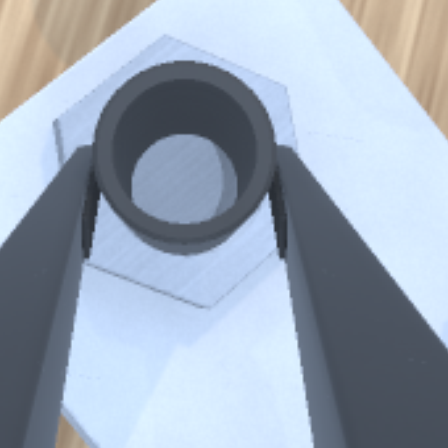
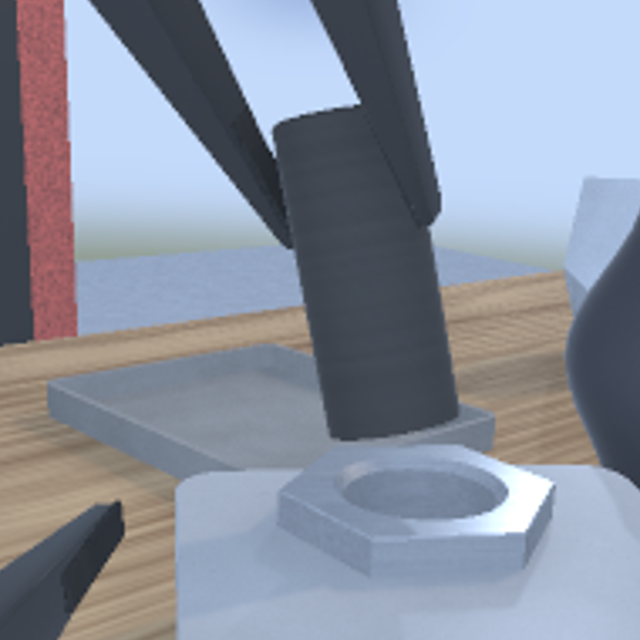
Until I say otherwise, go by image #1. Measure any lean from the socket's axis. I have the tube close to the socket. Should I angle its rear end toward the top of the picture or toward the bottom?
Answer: Bottom
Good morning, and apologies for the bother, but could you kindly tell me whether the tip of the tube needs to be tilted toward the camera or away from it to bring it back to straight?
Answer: Toward
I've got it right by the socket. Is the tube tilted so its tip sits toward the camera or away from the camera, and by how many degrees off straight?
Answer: Tip away from the camera, 15°
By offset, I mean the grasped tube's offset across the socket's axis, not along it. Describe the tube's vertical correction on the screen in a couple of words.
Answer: Move it up
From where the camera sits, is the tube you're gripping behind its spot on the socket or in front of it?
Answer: In front
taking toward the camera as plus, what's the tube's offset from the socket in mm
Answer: +5.0 mm
